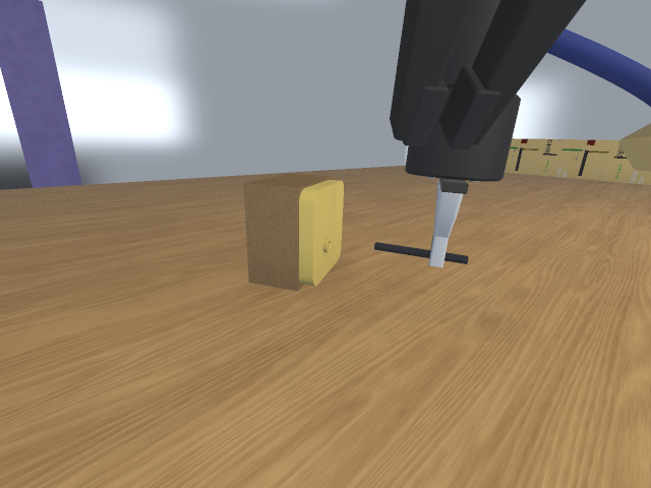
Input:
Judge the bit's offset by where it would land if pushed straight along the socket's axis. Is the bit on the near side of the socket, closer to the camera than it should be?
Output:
No
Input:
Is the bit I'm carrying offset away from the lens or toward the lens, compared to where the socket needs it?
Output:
It's offset away from the lens.
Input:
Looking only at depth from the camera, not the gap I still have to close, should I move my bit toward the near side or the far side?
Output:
Toward the near side.
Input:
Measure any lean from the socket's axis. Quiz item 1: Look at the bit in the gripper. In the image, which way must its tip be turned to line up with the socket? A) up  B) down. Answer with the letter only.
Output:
B
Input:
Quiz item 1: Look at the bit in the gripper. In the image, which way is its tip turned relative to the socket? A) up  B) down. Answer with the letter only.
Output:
A
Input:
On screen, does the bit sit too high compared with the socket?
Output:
Yes
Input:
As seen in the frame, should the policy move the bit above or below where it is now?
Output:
Below
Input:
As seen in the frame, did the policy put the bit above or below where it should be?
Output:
Above
